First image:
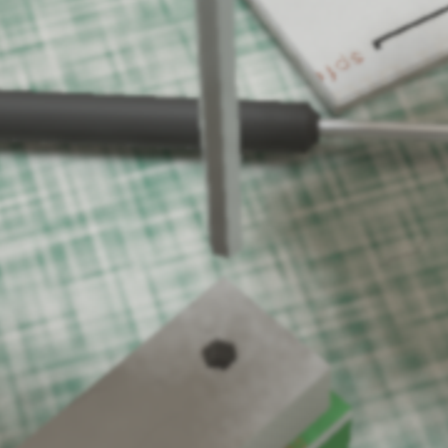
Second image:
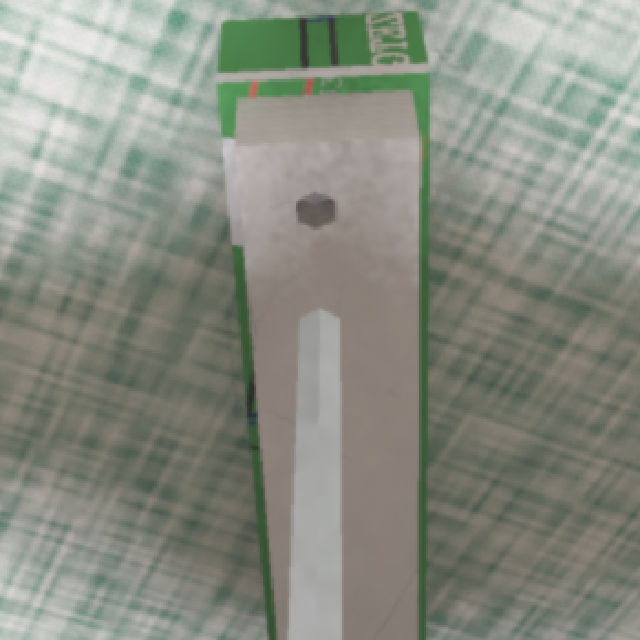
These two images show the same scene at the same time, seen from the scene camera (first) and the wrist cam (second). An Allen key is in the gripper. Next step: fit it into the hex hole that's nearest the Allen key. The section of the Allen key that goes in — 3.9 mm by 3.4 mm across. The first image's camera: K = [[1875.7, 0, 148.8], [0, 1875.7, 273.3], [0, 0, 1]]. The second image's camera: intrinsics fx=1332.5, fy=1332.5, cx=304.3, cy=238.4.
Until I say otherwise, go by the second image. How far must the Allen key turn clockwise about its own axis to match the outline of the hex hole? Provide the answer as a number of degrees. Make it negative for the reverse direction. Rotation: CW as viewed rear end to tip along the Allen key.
-3
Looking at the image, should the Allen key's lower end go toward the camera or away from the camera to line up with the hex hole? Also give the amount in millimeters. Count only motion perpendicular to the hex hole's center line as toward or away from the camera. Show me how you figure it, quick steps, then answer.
The second image: tip at [319, 325], hex hole at [315, 211]
The first image: tip at [225, 245], hex hole at [219, 354]
Let g be the gap along the axis, d the offset away from the second image's camera, and s the offset to the right in the second image
s ≈ -0.1 mm
In the second image it looks 9.5 mm out along the axis: 0.54 g + 0.84 d = 9.5
In the first image it looks 11.3 mm out along the axis: 0.51 g - 0.57 d - 0.64 s = 11.3
Solving: g = 20.2 mm, d = -1.7 mm
Answer: 1.7 mm away
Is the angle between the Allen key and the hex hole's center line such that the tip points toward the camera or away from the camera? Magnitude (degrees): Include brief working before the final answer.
If it were straight, the Allen key would be seen about 38° from end-on
It's seen about 36° from end-on
Its rear end leans 38 - 36 = 2° toward the camera, so its tip points away from the camera
Answer: 2° away
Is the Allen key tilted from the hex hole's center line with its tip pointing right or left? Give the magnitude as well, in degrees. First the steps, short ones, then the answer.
Tip at [319, 325]
30 mm back along its center line: [315, 601]
If it were straight, that would be at [332, 609]
The difference has a component of 16.1 px left
At about 15.4 px/mm, that's 16.1 / 15.4 = 1.0 mm
Its rear end leans asin(1.0 / 30) = 2° that way, so its tip points right
Answer: 2° right
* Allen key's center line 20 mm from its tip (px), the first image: [219, 121]
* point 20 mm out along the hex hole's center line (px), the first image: [214, 256]
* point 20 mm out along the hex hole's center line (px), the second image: [321, 340]
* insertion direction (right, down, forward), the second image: [-0.02, -0.56, 0.83]
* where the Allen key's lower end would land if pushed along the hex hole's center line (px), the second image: [314, 197]
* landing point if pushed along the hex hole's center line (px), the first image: [229, 344]
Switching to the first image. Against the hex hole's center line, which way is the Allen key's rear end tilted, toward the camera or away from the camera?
away
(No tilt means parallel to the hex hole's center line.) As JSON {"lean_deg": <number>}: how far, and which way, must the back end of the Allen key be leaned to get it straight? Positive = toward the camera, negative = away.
{"lean_deg": 2}
